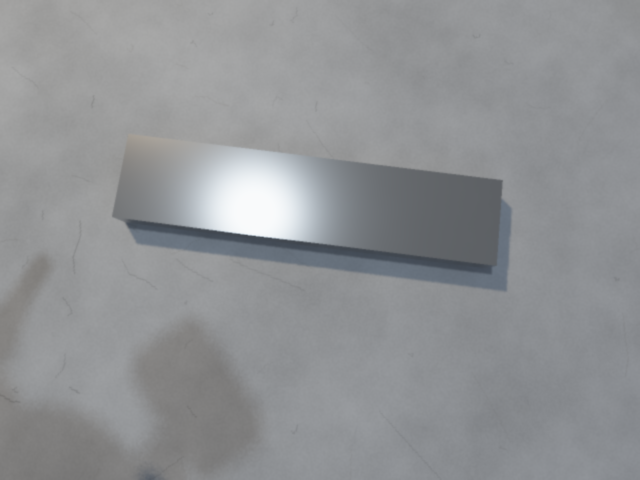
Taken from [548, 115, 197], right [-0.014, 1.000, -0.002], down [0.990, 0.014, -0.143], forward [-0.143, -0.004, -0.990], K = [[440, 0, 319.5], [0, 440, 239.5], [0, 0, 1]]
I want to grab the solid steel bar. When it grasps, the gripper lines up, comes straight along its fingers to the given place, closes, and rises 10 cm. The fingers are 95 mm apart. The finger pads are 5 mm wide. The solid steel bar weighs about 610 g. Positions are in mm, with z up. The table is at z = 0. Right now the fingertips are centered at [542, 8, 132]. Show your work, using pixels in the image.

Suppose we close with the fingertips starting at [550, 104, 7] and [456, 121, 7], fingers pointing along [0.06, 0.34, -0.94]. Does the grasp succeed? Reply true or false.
Open fingertips: [294, 307] and [334, 101]
Their height above the table: 7 mm
Way in: clear.
The fingers overlap it by 7 mm from their tips.
Width at the pads: 37 mm
Once gripped, the pads press on it head-on.
Weight: about 610 g
Center of mass: [308, 201]
The pads can hold that.
Answer: true
